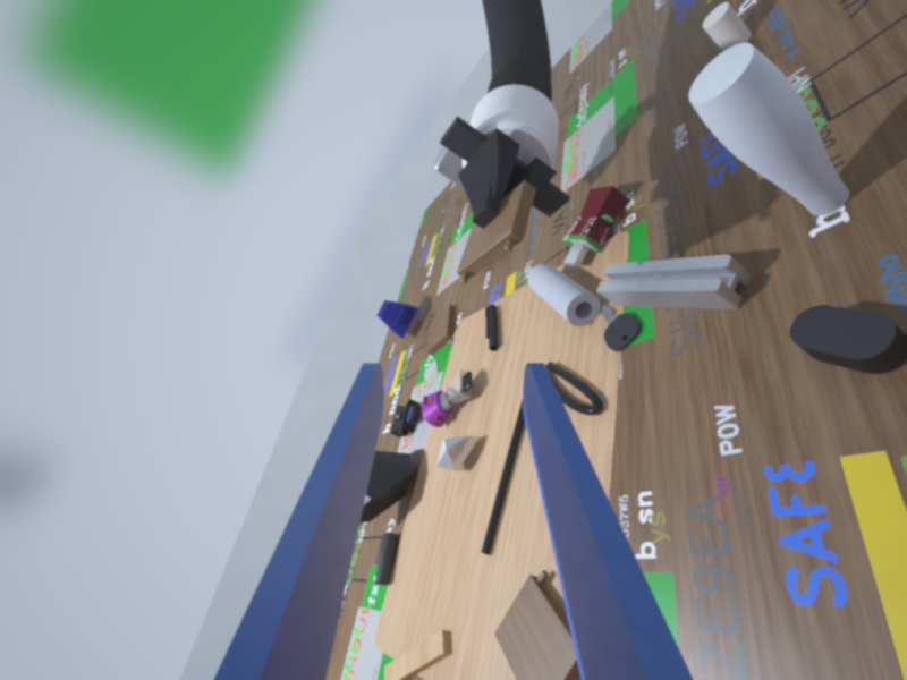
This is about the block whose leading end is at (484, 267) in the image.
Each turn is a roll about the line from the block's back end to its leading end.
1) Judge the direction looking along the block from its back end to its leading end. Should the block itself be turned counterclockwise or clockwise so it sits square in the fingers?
clockwise
